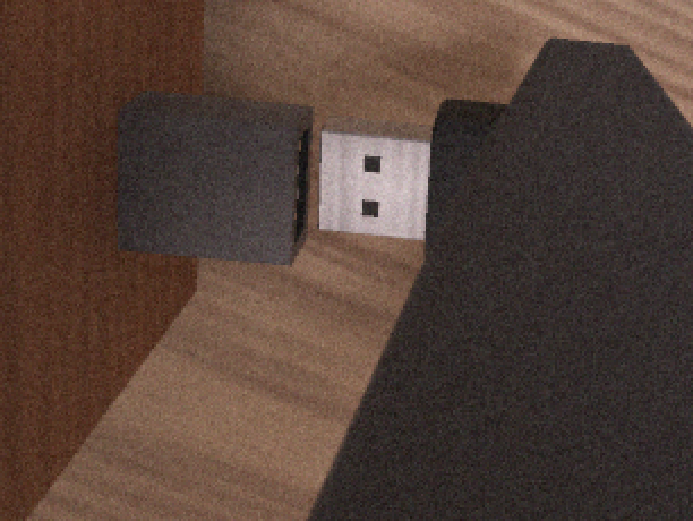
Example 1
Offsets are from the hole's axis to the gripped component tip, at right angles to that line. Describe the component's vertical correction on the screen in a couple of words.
Move it down
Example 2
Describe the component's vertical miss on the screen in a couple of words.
Too far up
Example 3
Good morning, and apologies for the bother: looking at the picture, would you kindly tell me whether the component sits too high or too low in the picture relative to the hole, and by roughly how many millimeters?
Too high, by 1.6 mm
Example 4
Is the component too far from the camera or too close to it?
Too close to the camera, by 3.5 mm.
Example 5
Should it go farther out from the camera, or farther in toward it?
Farther out from the camera, 3.5 mm.
